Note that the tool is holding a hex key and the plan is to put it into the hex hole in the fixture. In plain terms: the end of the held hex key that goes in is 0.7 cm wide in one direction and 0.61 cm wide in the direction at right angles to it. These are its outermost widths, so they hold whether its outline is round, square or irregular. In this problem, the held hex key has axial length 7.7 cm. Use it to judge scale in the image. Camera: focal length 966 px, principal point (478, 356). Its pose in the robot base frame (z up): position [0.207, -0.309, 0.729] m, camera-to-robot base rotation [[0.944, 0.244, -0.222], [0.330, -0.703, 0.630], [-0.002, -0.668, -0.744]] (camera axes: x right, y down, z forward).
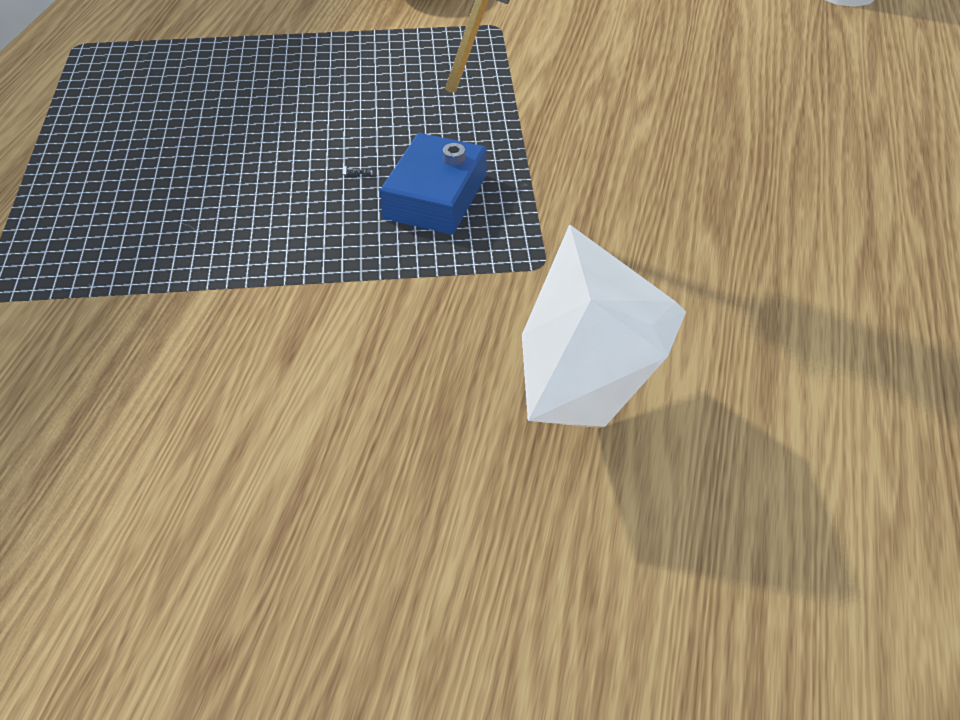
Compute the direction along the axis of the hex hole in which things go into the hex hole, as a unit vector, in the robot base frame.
[0.00, 0.00, -1.00]
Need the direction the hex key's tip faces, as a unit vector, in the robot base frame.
[-0.30, -0.09, -0.95]
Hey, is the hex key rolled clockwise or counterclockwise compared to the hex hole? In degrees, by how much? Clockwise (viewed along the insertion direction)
Can't tell exactly from this view: somewhere between 16° clockwise and 15° counterclockwise. I'd look again from closer, or from another side.
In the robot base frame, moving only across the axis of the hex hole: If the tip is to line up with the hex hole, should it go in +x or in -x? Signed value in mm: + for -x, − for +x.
-1.1
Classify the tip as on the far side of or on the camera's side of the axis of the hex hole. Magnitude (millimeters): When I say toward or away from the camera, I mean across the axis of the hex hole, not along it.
0.9 mm to the far side
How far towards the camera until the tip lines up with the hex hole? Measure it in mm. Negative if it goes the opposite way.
+0.9
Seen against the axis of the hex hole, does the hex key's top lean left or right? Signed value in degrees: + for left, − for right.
-18
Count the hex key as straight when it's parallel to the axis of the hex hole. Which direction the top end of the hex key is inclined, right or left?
It is inclined to the right.
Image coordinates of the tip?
(450, 89)
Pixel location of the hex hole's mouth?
(453, 149)
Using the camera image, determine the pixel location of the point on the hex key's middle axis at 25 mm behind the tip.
(464, 49)
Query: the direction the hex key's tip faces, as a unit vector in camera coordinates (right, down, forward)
[-0.31, 0.63, 0.71]
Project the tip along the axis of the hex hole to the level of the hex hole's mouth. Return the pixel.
(452, 148)
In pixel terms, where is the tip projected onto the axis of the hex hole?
(452, 90)
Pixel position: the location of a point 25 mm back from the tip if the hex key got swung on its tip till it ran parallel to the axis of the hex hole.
(449, 46)
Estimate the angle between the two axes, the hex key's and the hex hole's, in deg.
18
